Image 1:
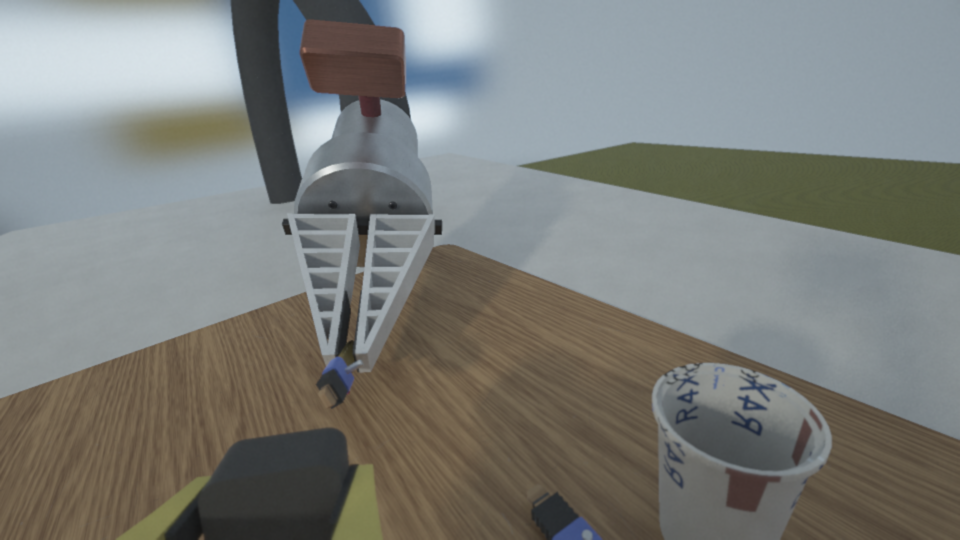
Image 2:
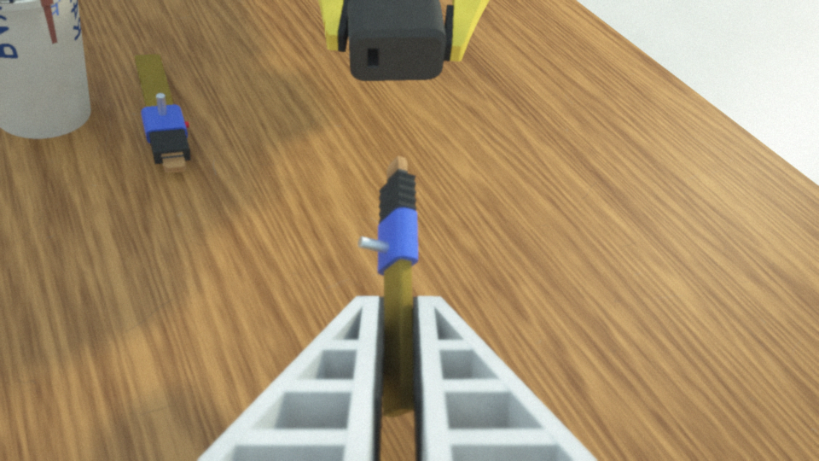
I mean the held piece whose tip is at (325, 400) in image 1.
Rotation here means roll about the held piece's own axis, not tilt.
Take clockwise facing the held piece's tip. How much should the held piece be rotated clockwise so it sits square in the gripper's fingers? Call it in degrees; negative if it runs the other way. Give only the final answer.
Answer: 28
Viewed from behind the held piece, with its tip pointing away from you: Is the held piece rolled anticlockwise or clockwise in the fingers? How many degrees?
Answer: 28° clockwise
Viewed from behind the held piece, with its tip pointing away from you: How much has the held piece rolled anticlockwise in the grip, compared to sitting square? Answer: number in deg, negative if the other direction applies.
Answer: -28
